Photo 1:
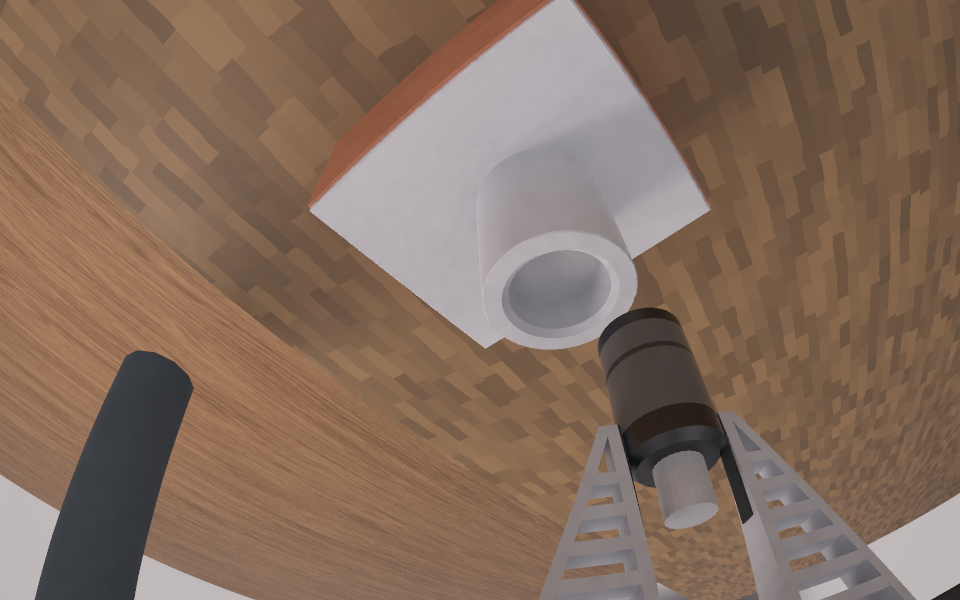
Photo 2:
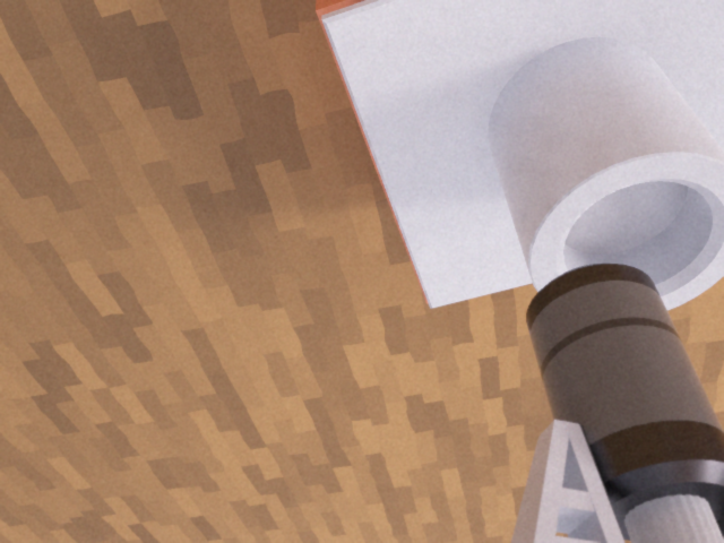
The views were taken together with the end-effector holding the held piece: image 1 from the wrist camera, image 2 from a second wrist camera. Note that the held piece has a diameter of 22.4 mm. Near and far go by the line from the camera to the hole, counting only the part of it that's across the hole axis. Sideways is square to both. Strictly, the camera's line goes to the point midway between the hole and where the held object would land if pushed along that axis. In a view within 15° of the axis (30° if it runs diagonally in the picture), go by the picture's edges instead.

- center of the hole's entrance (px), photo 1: (561, 296)
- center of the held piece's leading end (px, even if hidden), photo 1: (638, 335)
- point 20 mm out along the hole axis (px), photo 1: (573, 350)
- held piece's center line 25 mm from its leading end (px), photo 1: (662, 412)
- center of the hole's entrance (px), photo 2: (640, 247)
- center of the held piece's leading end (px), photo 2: (587, 299)
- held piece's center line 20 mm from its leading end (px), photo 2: (622, 395)
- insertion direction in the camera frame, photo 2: [-0.04, -0.68, 0.73]
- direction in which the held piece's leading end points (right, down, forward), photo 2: [-0.05, -0.72, 0.69]
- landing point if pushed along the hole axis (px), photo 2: (561, 233)
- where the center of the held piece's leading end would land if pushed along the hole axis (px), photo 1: (621, 288)
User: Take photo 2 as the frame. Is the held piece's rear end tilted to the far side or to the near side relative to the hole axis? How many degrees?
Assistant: 3 degrees to the far side
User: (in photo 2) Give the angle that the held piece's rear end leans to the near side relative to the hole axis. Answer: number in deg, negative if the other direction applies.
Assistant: -3
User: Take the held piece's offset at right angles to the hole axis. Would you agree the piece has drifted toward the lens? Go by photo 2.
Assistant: Yes
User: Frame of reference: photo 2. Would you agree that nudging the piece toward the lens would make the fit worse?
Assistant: Yes
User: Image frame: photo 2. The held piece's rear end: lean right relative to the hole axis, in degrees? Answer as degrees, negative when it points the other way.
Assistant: -1
